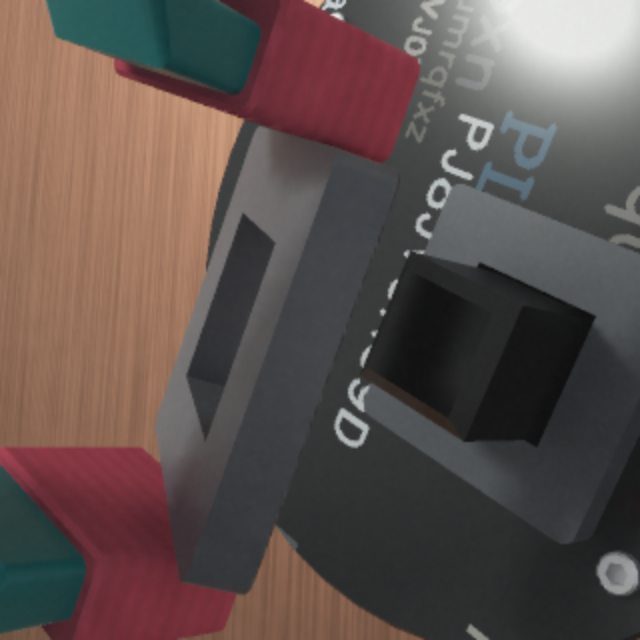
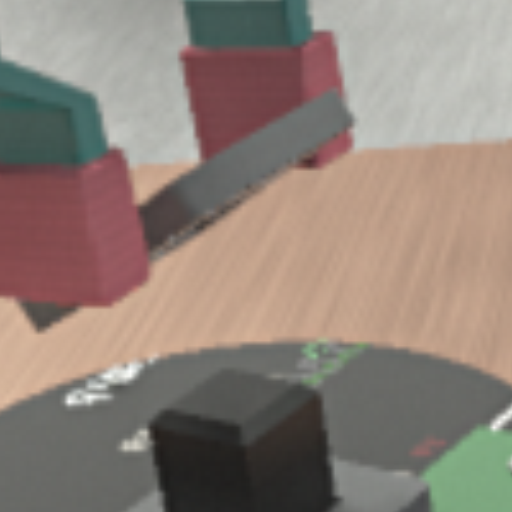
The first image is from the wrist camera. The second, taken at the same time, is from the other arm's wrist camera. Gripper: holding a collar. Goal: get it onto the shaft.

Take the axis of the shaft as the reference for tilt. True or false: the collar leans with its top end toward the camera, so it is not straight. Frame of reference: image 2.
False

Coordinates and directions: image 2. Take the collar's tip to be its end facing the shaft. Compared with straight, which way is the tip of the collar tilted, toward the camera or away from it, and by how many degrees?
Toward the camera, 23°

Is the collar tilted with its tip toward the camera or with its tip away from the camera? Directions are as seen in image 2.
It's tilted 23° with its tip toward the camera.

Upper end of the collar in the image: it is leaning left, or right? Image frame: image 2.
left

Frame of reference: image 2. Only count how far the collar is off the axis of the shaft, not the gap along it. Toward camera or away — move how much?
0.8 mm away from the camera.

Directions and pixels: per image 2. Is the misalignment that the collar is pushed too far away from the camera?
No
